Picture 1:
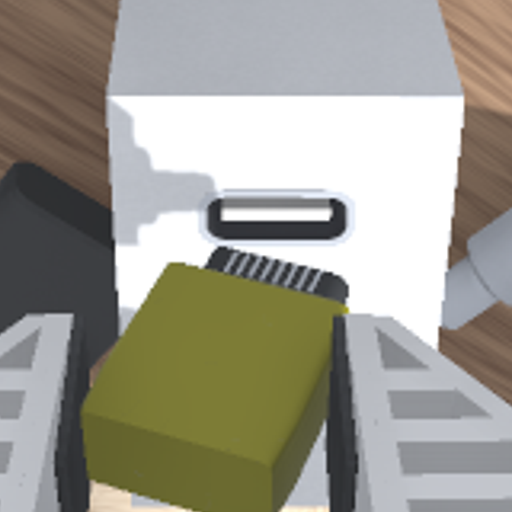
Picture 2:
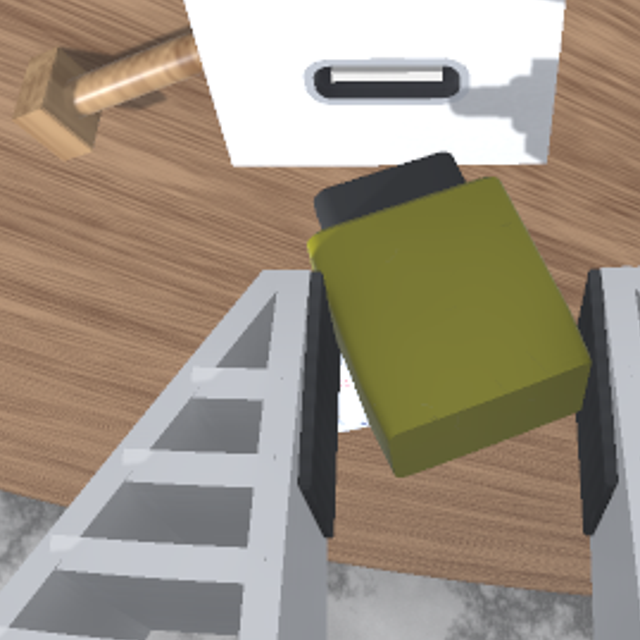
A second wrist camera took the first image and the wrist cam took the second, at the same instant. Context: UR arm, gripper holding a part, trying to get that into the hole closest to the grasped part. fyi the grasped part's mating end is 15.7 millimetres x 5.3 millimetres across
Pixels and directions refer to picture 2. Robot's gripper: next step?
Tilt the part's back end 21 deg to the left and 6 deg further from the camera, pivoting on its tip. Shift the part 1 mm nearer to the camera. Then slide it straight in.
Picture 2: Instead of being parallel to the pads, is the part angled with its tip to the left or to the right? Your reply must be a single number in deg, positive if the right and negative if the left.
-21
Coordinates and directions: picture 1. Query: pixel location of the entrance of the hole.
(276,218)
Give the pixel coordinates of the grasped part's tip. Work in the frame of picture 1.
(279,276)
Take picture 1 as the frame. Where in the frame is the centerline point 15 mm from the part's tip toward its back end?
(230,368)
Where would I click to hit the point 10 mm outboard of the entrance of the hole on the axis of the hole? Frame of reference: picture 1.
(279,270)
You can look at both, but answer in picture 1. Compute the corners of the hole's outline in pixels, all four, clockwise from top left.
(205,197), (348,197), (346,239), (206,239)
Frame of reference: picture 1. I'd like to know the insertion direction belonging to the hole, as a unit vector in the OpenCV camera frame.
[0.00, -0.61, 0.79]
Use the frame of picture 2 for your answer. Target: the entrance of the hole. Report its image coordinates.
(386,82)
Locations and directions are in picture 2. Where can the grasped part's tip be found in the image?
(384,183)
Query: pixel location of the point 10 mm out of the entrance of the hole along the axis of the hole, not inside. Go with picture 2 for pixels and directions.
(383,155)
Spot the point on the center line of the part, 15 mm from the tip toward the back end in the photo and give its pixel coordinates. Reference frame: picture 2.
(434,296)
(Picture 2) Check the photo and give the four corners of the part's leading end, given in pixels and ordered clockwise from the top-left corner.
(310,191), (452,146), (453,176), (316,220)
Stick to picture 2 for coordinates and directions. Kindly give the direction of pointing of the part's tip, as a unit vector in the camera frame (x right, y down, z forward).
[-0.38, -0.69, 0.61]
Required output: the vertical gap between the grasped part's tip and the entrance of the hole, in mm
13
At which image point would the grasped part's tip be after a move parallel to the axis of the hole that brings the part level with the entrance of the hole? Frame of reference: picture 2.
(387,89)
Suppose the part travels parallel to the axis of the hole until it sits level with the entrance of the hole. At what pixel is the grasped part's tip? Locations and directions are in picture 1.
(276,209)
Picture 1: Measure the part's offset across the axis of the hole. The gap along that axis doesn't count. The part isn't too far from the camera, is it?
No, it isn't.
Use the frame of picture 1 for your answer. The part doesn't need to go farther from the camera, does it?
Yes, it does.
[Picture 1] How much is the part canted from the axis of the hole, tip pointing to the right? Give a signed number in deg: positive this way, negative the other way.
21
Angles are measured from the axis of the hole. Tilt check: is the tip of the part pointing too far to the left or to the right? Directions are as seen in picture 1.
right
